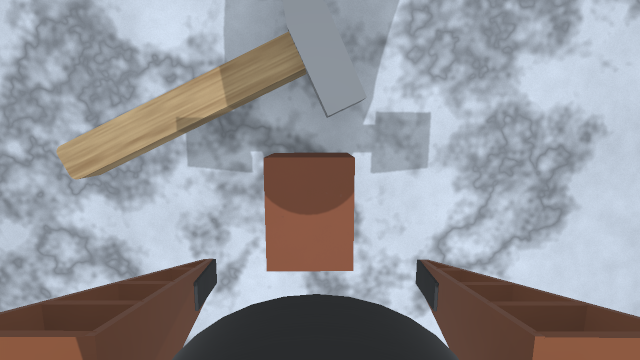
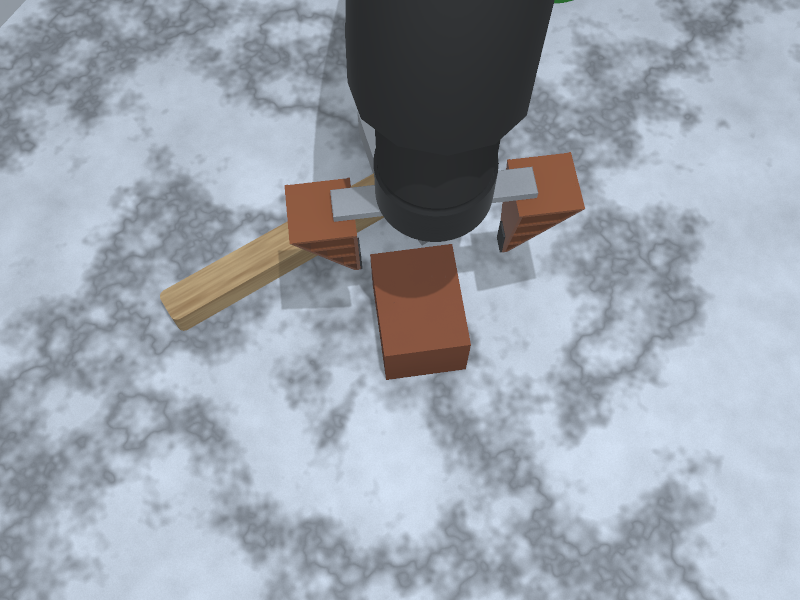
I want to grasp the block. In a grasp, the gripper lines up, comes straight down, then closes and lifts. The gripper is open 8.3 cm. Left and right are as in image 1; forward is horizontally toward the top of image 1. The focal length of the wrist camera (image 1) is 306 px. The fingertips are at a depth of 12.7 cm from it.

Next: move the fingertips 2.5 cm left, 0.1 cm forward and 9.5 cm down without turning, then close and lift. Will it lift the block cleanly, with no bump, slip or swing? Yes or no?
No
